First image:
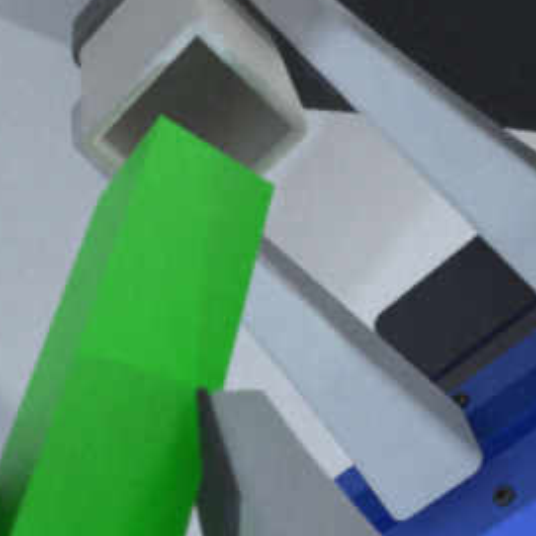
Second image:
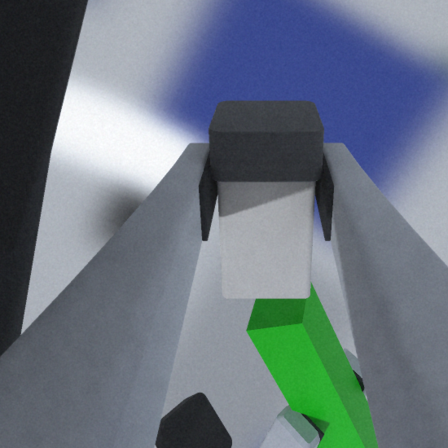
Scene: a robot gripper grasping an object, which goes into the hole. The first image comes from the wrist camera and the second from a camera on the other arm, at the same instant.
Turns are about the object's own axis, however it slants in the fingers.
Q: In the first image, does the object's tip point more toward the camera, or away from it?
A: away
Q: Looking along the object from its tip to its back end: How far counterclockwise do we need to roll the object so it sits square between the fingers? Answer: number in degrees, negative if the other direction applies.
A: -28
